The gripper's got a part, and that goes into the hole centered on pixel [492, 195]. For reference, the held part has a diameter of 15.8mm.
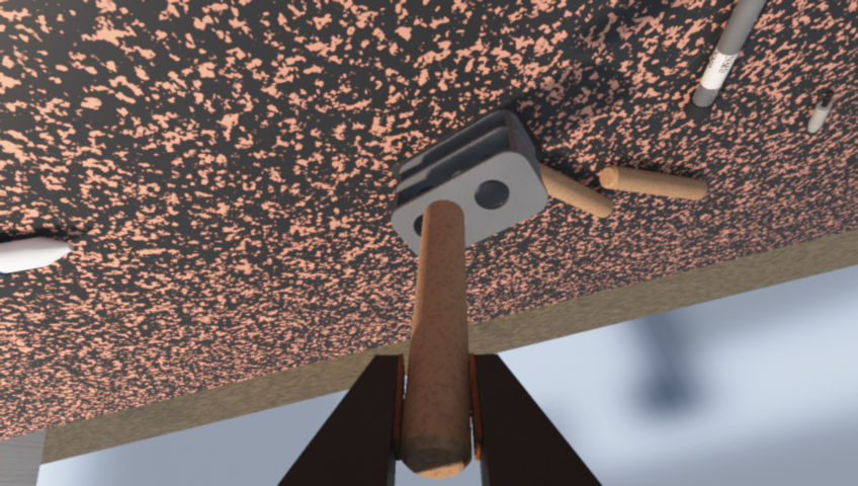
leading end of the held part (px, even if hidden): (443, 215)
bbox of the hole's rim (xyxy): [474, 180, 509, 209]
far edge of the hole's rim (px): (492, 209)
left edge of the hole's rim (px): (474, 196)
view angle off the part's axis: 32.2°
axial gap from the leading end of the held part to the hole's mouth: 41 mm
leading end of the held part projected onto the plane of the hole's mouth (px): (445, 162)
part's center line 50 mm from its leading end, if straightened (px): (441, 312)
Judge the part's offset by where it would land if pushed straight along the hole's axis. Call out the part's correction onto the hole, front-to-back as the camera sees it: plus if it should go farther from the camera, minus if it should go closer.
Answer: +19 mm
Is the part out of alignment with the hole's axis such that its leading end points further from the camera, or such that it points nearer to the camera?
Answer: further
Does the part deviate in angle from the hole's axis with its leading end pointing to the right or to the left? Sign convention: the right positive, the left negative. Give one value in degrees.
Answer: -0.1
